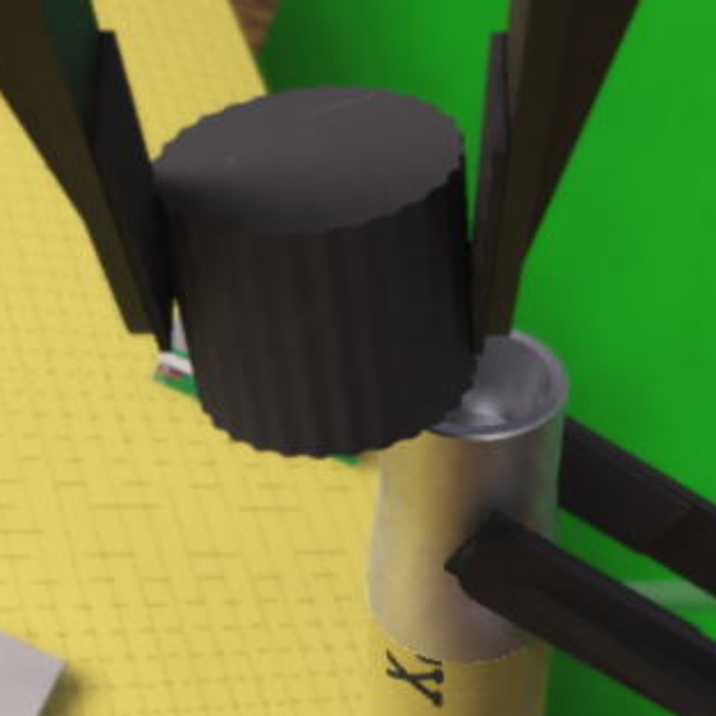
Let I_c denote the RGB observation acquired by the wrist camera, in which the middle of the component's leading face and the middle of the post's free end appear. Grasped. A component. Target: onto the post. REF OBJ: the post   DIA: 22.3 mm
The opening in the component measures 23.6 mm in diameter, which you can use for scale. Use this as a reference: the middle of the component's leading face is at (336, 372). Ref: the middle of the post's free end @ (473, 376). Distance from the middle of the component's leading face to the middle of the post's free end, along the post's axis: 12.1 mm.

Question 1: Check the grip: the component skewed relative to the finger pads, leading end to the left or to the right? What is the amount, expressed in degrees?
right, 5 deg

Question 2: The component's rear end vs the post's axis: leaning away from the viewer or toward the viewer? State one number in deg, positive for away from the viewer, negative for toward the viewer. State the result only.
3

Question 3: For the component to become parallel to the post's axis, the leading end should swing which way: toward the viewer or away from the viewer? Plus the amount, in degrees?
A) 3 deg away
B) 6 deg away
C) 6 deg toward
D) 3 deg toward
A

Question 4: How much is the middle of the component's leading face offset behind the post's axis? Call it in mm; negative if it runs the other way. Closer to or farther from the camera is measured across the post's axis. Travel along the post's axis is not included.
-15.6

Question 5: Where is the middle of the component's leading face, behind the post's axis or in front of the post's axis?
in front

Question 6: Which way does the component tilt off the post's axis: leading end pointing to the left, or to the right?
right

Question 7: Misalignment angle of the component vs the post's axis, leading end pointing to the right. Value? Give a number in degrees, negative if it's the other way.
5
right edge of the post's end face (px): (564, 377)
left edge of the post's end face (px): (383, 375)
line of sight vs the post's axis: 53 deg
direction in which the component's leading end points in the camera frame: [0.08, 0.70, 0.71]
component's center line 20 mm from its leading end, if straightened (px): (330, 197)
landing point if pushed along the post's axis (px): (340, 462)
